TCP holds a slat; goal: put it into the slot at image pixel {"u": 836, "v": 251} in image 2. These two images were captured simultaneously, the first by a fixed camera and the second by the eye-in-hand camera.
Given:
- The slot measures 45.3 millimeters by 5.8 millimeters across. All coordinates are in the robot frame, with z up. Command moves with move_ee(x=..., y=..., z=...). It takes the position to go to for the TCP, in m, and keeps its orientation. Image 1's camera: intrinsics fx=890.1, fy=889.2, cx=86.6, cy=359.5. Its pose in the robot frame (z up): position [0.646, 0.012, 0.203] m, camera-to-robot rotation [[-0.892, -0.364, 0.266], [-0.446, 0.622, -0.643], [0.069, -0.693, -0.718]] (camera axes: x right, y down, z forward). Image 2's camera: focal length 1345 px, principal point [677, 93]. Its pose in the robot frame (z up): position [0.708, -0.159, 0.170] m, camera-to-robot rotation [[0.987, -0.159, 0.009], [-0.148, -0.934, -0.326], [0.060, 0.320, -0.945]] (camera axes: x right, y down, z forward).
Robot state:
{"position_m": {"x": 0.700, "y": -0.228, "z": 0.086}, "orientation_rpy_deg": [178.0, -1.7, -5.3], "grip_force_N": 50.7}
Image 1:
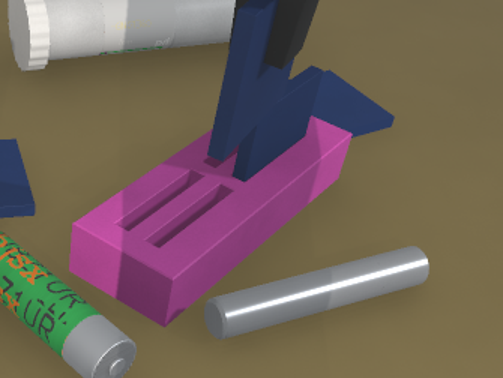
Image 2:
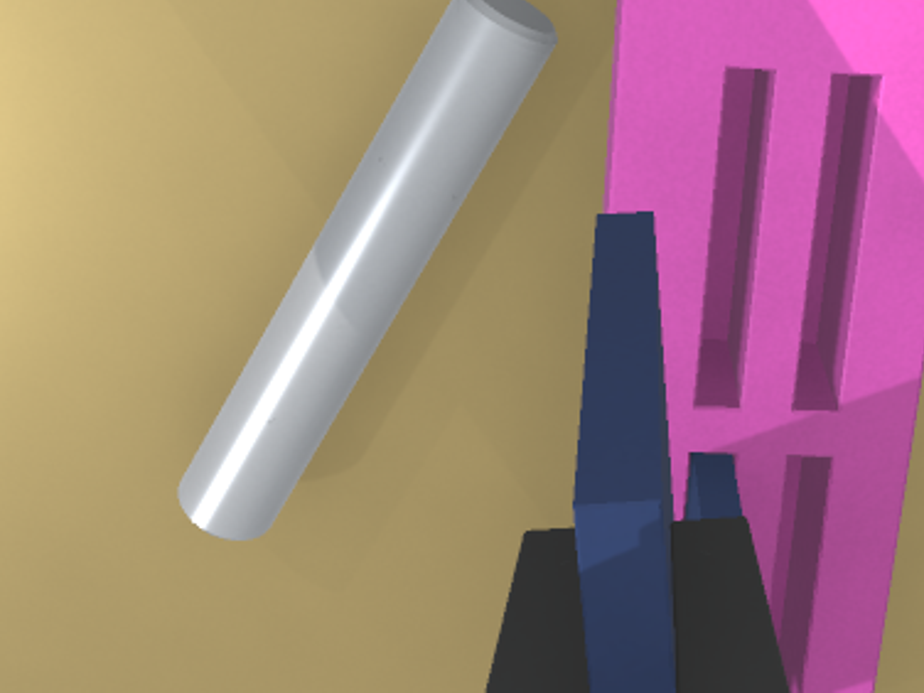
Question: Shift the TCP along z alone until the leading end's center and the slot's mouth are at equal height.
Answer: move_ee(x=0.700, y=-0.228, z=0.046)

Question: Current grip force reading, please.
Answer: 50.7 N
